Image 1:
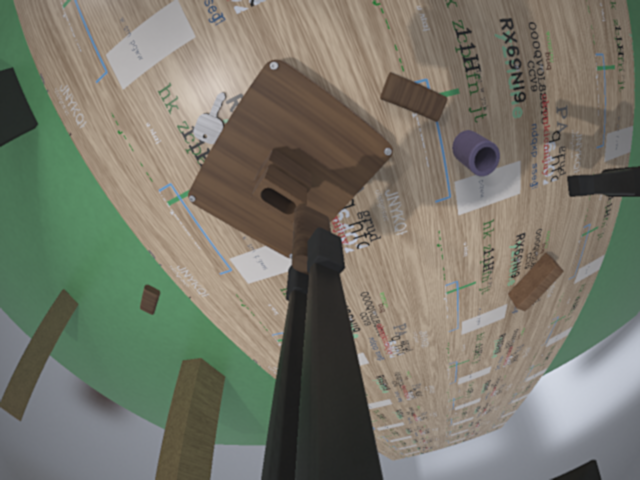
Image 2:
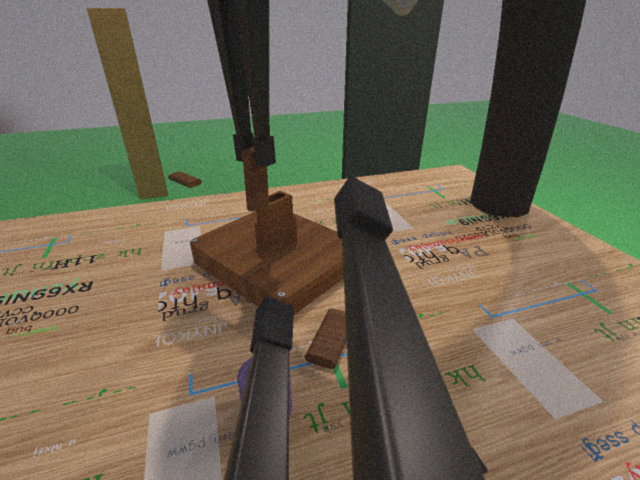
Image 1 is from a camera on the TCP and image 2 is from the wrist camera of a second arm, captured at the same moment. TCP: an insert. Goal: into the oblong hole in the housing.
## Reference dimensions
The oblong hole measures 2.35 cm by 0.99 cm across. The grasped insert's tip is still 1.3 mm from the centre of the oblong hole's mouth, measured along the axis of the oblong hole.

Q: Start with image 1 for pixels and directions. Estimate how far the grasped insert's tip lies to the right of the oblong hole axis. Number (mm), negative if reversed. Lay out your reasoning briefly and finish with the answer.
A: Tip at (312, 216), oblong hole at (278, 201)
Gap along the axis ≈ 1.3 mm
Pushed straight in, it lands at (312, 215)
Its miss has a component of 34.8 px to the right
Scale that way ≈ 1.68 px/mm
Offset = 34.8 / 1.68 = 20.7 mm
Answer: 20.7
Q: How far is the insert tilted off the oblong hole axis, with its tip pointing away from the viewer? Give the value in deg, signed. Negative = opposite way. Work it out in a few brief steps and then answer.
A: If it were straight, the insert would be seen about 31° from end-on
It's seen about 29° from end-on
Its tail end leans 31 - 29 = 2° toward the viewer, so its tip points away from the viewer
Answer: 2
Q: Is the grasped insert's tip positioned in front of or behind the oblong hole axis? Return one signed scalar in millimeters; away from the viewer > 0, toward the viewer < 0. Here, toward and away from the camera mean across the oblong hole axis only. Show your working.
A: Image 1: tip at (312, 216), oblong hole at (278, 201)
Image 2: tip at (258, 205), oblong hole at (274, 197)
Let g be the gap along the axis, d the offset away from image 1's camera, and s the offset to the right in image 1
s ≈ 20.7 mm
In image 1 it looks 4.7 mm out along the axis: 0.48 g + 0.87 d - 0.11 s = 4.7
In image 2 it looks -6.0 mm out along the axis: 0.91 g + 0.13 d - 0.39 s = -6.0
Solving: g = 1.2 mm, d = 7.3 mm
Answer: 7.3
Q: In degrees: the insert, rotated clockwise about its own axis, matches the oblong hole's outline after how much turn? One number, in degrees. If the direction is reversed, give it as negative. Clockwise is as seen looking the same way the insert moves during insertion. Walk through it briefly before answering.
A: Across its tip, its midline runs from (295, 208) to (328, 223)
Matched to the oblong hole, that would run from (296, 206) to (326, 225)
So it's rolled about 7° anticlockwise
Answer: 7
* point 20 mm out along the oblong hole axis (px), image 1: (274, 219)
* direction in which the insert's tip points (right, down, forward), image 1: [-0.05, -0.56, 0.83]
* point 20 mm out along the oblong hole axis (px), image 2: (272, 176)
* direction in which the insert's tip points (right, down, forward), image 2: [-0.03, 0.84, 0.54]
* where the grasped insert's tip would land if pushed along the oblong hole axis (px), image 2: (258, 207)
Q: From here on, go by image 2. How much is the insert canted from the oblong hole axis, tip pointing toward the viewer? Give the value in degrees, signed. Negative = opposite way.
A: -1
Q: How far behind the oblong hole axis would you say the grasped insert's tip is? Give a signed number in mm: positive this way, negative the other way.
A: -16.9
